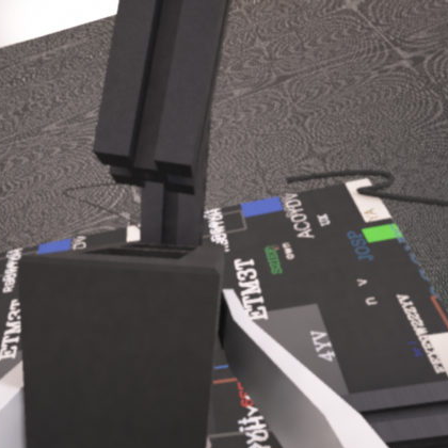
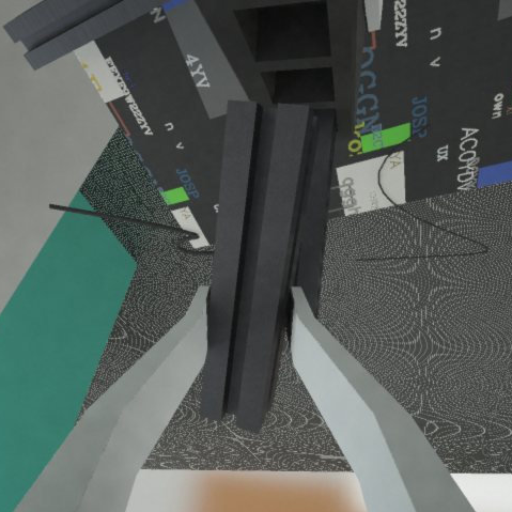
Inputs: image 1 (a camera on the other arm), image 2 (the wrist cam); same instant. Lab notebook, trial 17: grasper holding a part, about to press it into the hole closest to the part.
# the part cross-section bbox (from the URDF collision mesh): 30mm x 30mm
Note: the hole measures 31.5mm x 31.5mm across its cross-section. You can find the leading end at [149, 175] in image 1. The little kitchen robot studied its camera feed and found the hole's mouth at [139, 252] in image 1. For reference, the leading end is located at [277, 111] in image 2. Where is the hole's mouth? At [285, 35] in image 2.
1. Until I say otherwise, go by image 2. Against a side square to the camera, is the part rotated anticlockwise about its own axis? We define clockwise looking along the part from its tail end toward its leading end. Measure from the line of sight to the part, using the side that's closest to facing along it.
yes
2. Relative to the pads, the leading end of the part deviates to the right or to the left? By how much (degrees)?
6.1° right
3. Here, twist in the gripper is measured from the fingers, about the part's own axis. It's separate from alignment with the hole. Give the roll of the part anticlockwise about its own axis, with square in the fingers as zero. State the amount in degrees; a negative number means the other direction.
17.3
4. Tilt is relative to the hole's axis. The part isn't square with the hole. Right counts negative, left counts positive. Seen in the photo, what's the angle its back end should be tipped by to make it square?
-3.4°
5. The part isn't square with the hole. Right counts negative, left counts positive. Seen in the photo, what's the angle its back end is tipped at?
3.4°
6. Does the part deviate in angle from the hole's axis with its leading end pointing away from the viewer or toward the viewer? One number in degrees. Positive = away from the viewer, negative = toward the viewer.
-13.0
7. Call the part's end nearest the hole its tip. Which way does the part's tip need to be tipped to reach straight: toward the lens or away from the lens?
Away from the lens, by 13.0°.
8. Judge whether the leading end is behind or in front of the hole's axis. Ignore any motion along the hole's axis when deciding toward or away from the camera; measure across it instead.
behind
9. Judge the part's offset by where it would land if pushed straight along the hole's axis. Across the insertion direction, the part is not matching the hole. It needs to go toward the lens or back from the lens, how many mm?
Toward the lens, 3.5 mm.
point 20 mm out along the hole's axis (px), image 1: [141, 191]
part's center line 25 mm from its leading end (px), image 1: [162, 99]
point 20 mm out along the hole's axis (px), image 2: [281, 92]
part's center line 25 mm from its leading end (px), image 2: [268, 179]
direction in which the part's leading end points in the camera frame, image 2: [0.12, -0.93, -0.35]
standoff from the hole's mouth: 25.3 mm
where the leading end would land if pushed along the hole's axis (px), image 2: [283, 40]
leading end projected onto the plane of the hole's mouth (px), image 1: [146, 252]
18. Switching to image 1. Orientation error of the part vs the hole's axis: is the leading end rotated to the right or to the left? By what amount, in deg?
8.5° left
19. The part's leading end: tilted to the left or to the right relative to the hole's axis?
left
